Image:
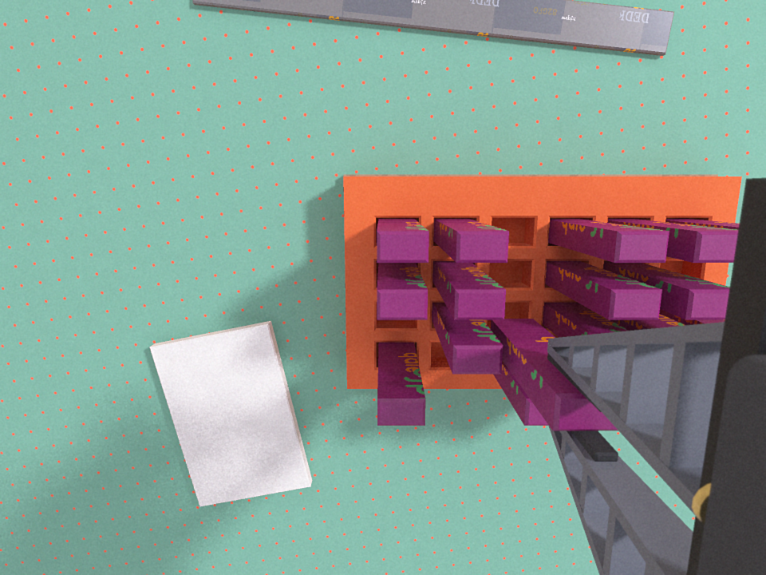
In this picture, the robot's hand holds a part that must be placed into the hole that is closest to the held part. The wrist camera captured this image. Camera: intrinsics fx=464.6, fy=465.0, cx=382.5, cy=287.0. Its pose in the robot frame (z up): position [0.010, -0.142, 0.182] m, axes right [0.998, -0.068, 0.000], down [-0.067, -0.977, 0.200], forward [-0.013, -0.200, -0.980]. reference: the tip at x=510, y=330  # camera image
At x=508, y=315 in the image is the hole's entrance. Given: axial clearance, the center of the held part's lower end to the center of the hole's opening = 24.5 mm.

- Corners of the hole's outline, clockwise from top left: x=488, y=302, x=530, y=302, x=528, y=328, x=487, y=328
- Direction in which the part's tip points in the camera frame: [0.00, -0.20, 0.98]
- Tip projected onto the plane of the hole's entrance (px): x=494, y=313

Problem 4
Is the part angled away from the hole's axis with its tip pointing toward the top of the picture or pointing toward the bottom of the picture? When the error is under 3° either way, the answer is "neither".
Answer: neither

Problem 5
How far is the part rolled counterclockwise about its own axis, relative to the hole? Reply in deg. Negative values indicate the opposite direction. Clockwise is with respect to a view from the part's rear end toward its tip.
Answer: 0

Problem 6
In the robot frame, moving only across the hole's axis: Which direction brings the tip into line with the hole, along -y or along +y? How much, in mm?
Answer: 1.5 mm -y

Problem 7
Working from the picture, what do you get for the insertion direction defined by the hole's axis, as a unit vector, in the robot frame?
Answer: [0.00, 0.00, -1.00]

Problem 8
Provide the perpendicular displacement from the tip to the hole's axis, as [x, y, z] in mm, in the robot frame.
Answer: [5.7, -1.5, 0.0]

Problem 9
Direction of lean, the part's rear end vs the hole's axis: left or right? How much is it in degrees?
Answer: 0°
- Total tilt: 0°
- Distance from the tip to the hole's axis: 5.9 mm
